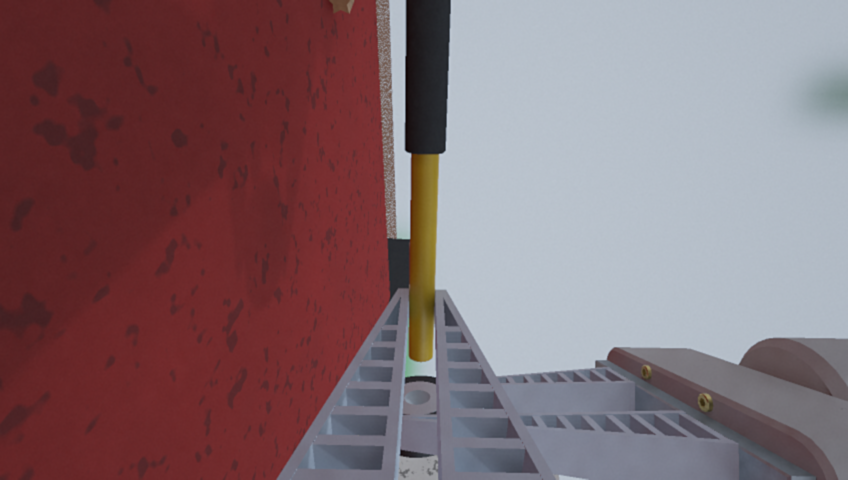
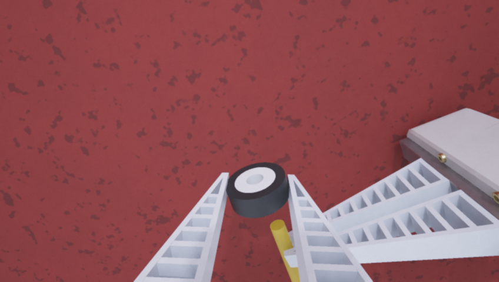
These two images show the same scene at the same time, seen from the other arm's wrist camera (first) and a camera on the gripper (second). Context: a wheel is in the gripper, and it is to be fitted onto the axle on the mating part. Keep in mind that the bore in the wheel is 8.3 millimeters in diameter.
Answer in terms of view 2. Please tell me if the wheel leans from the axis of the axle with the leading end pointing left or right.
left
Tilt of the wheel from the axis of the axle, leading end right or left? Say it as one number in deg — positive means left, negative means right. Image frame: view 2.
4
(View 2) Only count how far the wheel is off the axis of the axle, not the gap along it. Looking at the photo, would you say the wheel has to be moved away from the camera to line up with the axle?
No
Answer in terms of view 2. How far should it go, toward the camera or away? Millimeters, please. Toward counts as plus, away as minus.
+1.4 mm
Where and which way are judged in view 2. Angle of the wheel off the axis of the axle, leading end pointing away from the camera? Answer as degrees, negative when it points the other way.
5
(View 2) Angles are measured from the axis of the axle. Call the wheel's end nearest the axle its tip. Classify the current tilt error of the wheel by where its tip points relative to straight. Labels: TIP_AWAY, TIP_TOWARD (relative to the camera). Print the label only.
TIP_AWAY
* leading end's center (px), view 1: (417, 397)
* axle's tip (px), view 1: (420, 355)
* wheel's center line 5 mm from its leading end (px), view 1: (418, 410)
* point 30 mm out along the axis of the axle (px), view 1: (419, 435)
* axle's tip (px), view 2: (277, 224)
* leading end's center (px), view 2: (260, 197)
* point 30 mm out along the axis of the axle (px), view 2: (258, 175)
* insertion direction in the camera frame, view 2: [0.33, 0.88, 0.35]
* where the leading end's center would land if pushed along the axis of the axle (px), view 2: (271, 225)
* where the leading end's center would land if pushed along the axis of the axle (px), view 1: (418, 349)
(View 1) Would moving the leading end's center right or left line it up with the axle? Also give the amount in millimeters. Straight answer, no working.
right, 0.8 mm
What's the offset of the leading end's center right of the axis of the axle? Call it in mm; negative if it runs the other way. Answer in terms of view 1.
-0.8
